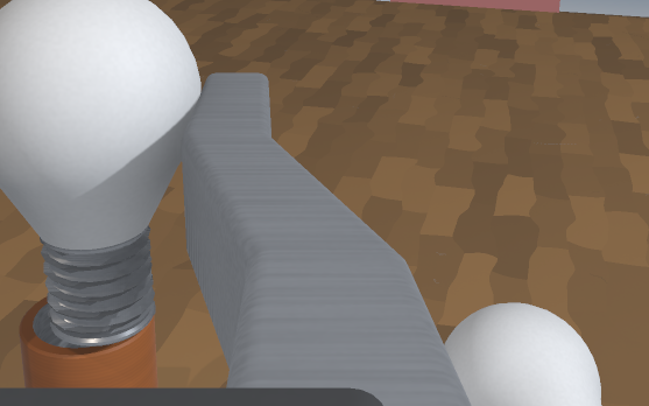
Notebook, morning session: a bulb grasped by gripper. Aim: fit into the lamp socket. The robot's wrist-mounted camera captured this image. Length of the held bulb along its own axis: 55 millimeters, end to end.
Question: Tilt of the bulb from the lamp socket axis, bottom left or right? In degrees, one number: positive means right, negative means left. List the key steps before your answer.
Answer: Bottom at [103, 317]
50 mm back along its center line: [76, 16]
If it were straight, that would be at [81, 17]
The difference has a component of 4.7 px left
At about 7.18 px/mm, that's 4.7 / 7.18 = 0.7 mm
Its top leans asin(0.7 / 50) = 1° that way, so its bottom points right
So: 1
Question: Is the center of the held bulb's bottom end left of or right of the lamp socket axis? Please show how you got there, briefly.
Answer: Bottom at [103, 317], lamp socket at [87, 316]
Gap along the axis ≈ 2.7 mm
Pushed straight in, it lands at [104, 332]
Its miss has a component of 15.6 px right
Scale that way ≈ 6.3 px/mm
Offset = 15.6 / 6.3 = 2.5 mm
So: right
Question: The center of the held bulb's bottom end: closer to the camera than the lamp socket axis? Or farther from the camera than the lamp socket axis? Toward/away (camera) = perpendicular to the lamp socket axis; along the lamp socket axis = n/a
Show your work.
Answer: Bottom at [103, 317], lamp socket at [87, 316]
Gap along the axis ≈ 2.7 mm
Pushed straight in, it lands at [104, 332]
Its miss has a component of 18.1 px closer to the camera
Scale that way ≈ 3.39 px/mm
Offset = 18.1 / 3.39 = 5.3 mm
So: closer
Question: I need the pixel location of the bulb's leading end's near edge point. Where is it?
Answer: [105, 345]
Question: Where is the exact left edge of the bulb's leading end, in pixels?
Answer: [53, 325]
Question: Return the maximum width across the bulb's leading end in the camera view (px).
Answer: 99 px
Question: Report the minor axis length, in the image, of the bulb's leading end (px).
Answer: 52 px
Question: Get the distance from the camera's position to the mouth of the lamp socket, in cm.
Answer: 15.4 cm
